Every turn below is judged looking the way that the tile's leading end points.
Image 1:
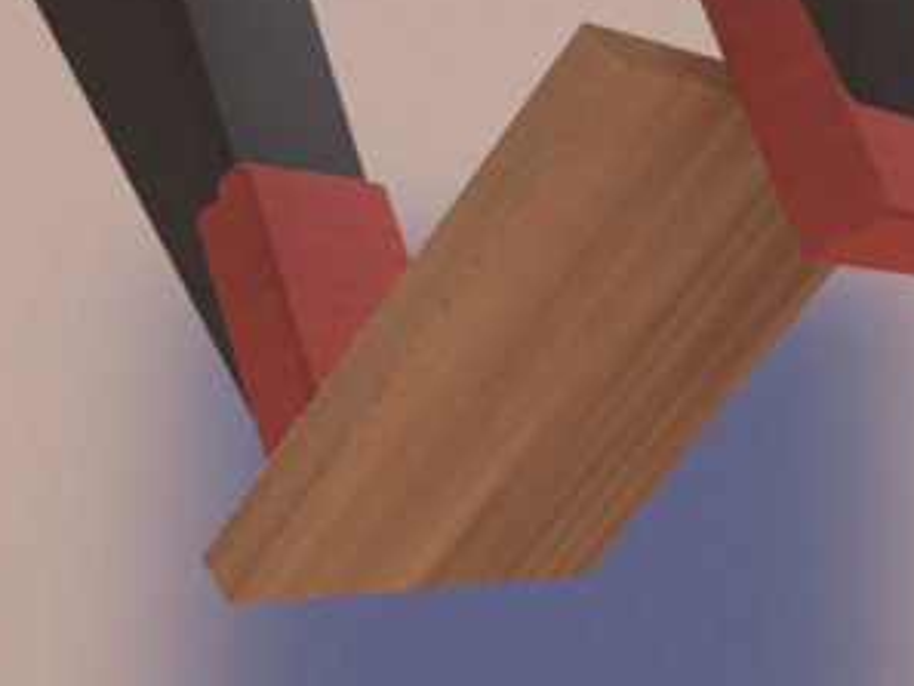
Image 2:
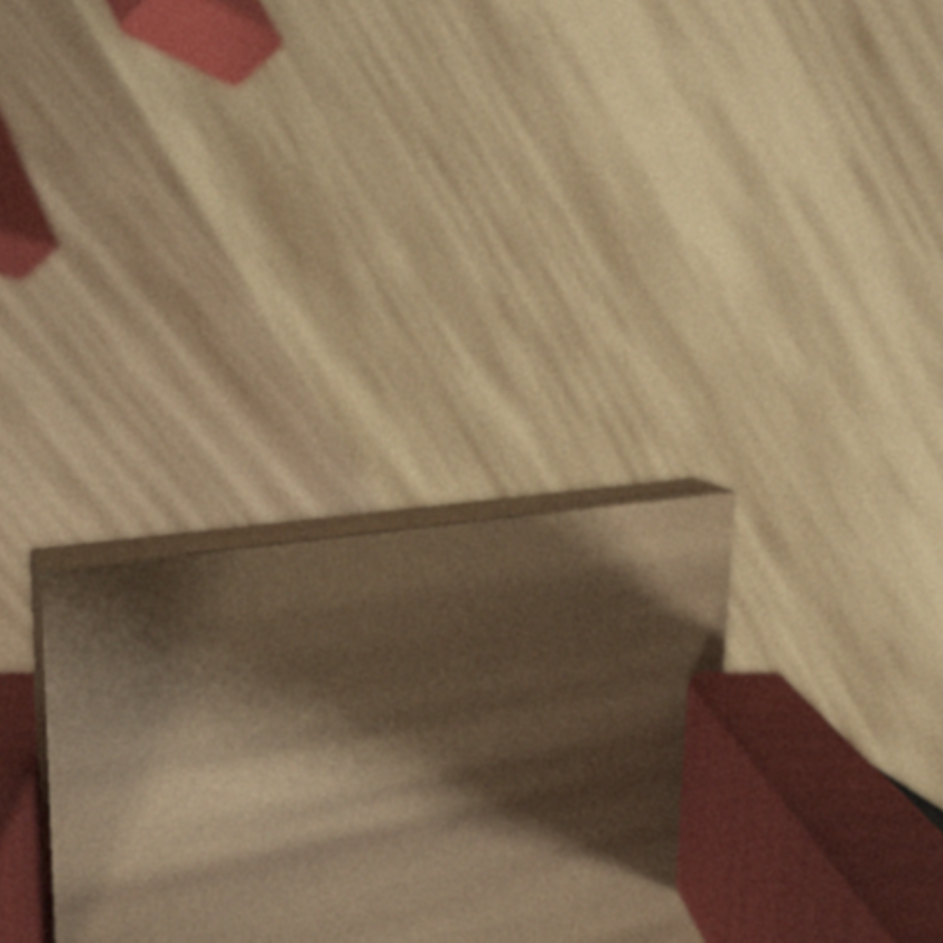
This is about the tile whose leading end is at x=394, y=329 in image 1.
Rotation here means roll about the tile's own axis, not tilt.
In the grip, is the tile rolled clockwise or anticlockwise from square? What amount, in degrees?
clockwise, 21°
